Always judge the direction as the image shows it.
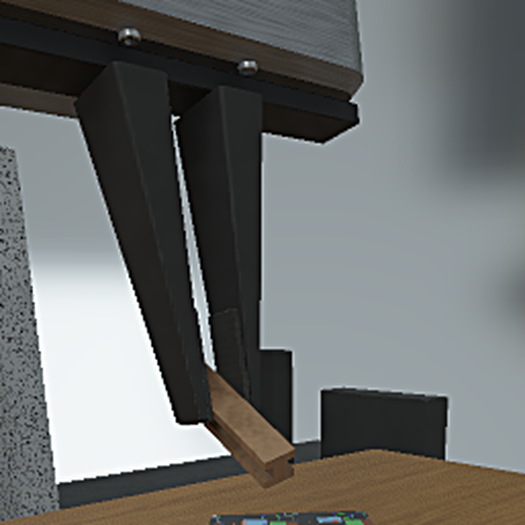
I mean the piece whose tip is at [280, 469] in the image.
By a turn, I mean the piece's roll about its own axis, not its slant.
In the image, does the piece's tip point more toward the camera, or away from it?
Toward

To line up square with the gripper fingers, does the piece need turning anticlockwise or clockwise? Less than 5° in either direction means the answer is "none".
Clockwise

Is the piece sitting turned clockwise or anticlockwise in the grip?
Anticlockwise
